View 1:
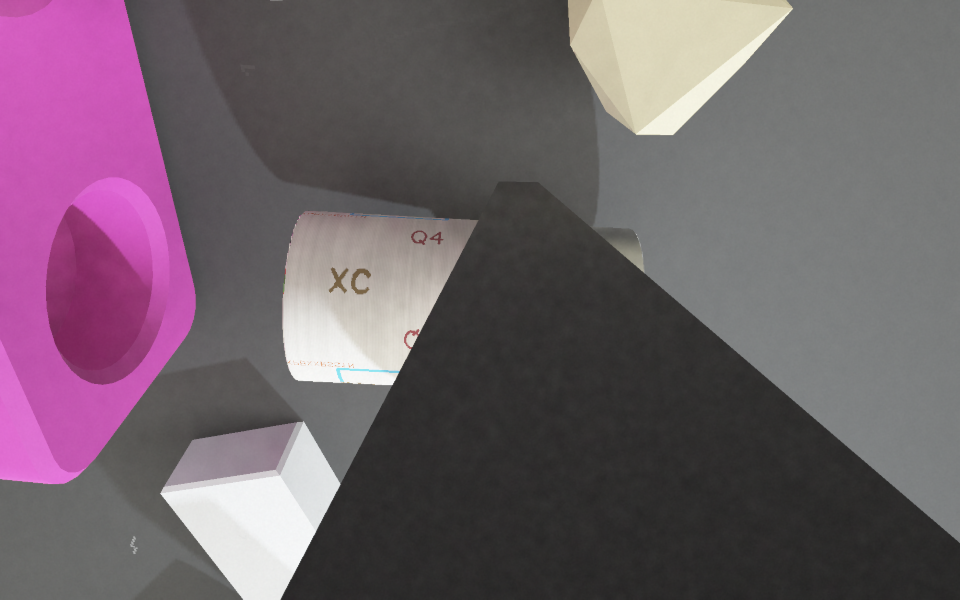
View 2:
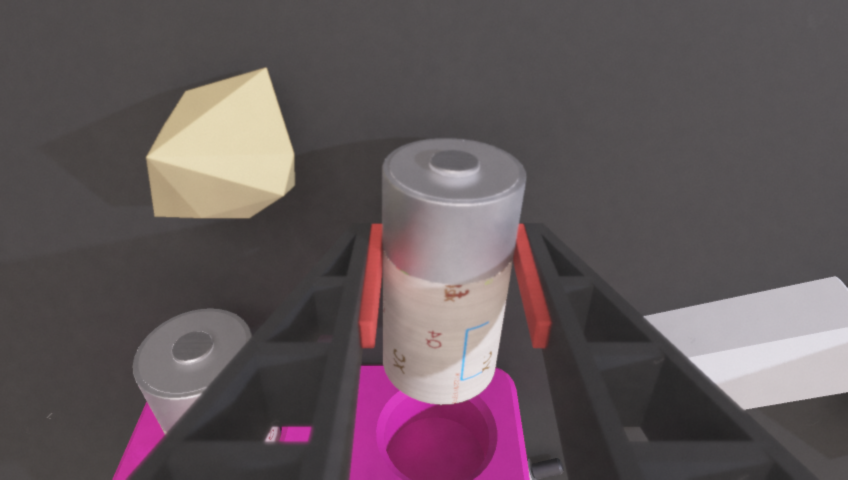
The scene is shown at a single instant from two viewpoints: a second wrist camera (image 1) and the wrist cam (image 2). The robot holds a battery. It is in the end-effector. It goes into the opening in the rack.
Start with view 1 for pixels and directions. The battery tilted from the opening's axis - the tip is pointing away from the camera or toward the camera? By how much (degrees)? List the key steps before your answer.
Tip at (302, 295)
10 mm back along its center line: (367, 298)
If it were straight, that would be at (366, 300)
The difference has a component of 1.5 px away from the camera
At about 1.52 px/mm, that's 1.5 / 1.52 = 1.0 mm
Its tail end leans asin(1.0 / 10) = 6° that way, so its tip points toward the camera
Answer: toward, 6°

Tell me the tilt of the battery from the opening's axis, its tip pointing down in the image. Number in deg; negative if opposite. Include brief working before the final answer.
Tip at (302, 295)
10 mm back along its center line: (367, 298)
If it were straight, that would be at (366, 300)
The difference has a component of 1.4 px up in the image
At about 6.52 px/mm, that's 1.4 / 6.52 = 0.2 mm
Its tail end leans asin(0.2 / 10) = 1° that way, so its tip points down in the image
Answer: 1
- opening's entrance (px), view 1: (116, 281)
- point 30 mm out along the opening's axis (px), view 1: (302, 295)
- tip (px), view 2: (438, 359)
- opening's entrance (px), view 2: (436, 430)
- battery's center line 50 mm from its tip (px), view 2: (454, 166)
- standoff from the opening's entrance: 30.0 mm
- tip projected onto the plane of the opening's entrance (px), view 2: (436, 430)
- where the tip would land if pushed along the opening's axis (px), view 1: (116, 281)
